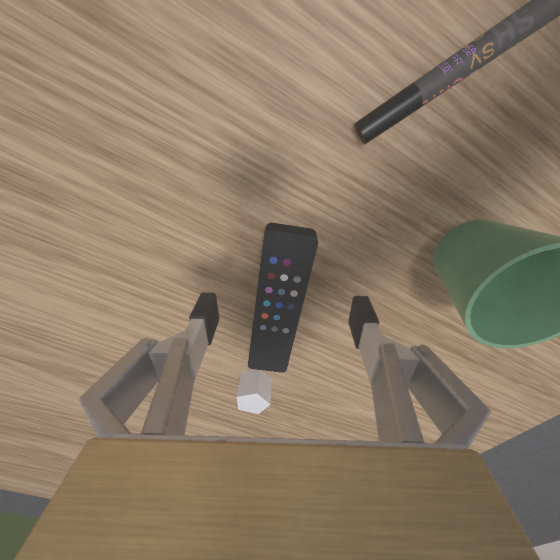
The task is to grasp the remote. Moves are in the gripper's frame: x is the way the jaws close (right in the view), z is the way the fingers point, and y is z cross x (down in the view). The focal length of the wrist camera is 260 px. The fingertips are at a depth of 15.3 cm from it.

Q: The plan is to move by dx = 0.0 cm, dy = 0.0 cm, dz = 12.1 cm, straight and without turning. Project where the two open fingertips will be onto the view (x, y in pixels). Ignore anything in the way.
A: (245, 230) and (325, 232)

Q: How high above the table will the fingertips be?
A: -2.1 cm

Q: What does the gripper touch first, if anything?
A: The table
